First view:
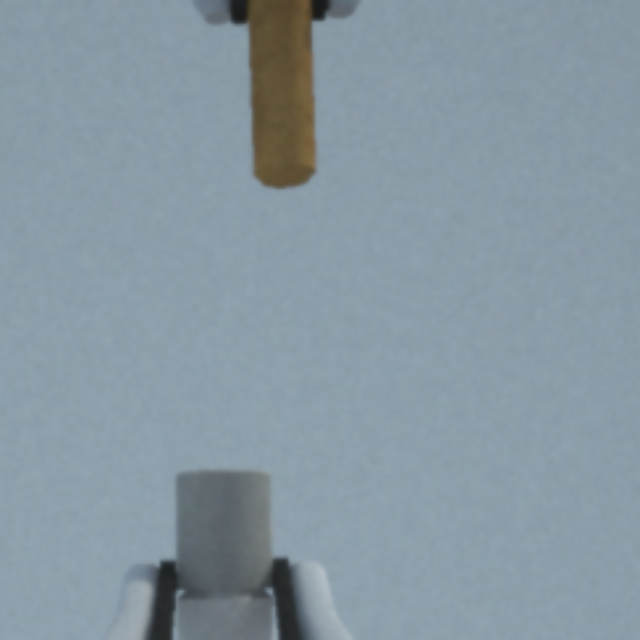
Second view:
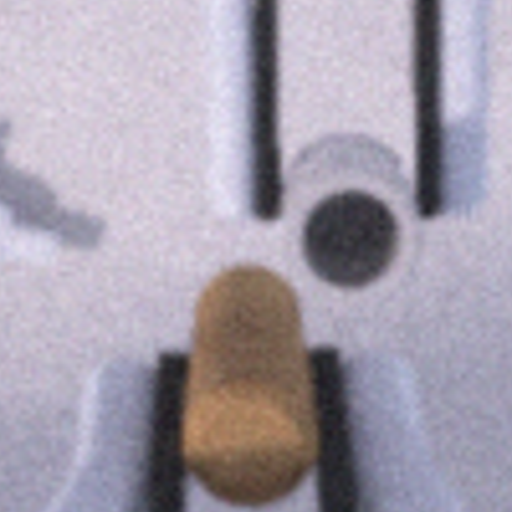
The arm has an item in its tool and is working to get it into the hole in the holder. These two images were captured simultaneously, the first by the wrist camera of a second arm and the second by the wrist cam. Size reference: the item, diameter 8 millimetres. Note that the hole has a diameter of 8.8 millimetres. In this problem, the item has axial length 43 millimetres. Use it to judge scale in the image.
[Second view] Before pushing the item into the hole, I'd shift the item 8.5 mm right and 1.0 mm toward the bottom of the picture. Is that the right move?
Yes. It's already straight, so go ahead.
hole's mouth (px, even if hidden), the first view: (223, 472)
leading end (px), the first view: (285, 182)
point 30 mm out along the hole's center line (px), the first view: (219, 238)
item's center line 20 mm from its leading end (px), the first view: (279, 18)
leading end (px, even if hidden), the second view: (247, 314)
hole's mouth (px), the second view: (350, 239)
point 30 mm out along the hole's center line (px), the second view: (358, 310)
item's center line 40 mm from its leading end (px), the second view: (250, 437)
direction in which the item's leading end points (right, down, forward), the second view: [0.03, -0.29, 0.96]
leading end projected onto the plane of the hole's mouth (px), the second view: (255, 227)
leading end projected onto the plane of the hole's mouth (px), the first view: (288, 470)
